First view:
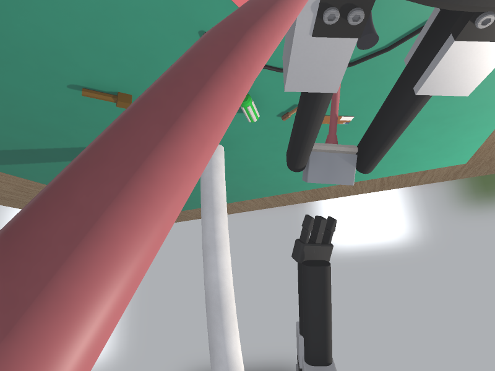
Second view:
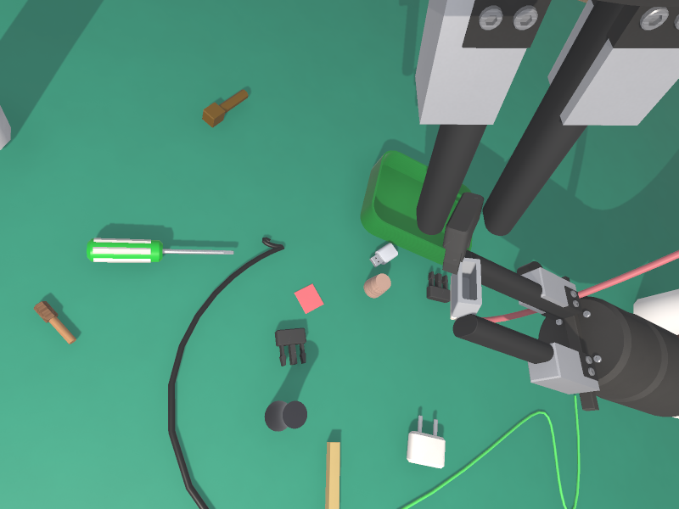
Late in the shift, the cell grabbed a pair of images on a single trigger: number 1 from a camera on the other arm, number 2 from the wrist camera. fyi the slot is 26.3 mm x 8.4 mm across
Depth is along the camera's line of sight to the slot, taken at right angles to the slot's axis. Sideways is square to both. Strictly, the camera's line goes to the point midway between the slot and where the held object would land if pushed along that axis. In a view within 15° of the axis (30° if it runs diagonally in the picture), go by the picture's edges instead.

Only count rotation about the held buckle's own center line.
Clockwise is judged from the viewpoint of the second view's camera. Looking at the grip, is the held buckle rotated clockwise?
Yes
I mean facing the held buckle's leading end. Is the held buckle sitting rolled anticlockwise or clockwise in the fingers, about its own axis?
Anticlockwise
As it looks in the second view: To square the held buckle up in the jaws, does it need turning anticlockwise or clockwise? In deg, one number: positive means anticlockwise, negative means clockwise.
28
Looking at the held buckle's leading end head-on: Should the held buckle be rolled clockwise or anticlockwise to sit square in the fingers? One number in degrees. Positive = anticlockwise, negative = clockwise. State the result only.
-28
